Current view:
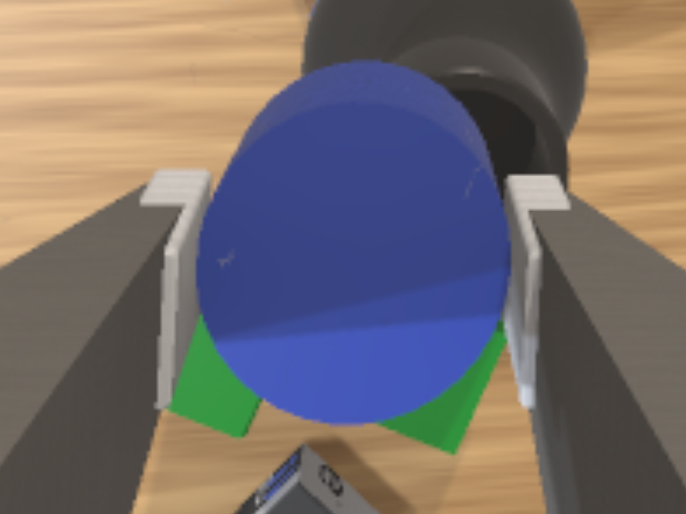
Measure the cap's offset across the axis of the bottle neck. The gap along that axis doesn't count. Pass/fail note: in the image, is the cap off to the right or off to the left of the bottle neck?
Off to the left
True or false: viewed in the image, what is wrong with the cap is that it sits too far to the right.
False
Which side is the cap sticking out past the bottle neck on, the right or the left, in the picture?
left
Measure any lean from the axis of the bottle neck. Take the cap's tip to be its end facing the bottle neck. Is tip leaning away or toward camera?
away
